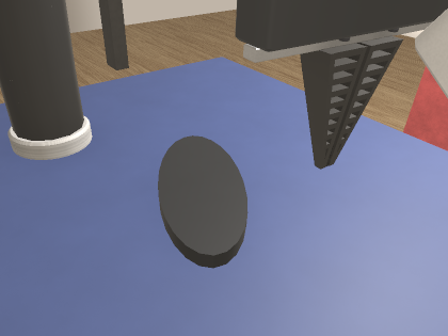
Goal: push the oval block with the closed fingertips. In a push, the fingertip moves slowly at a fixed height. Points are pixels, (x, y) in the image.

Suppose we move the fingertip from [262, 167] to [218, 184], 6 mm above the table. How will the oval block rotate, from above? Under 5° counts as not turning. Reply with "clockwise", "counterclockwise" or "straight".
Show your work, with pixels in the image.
In the image, it goes mostly left.
The center of mass is at [201, 189].
The push's line passes through the center of mass.
Pushing left, through the center of mass, slides it with almost no turn.
Answer: straight
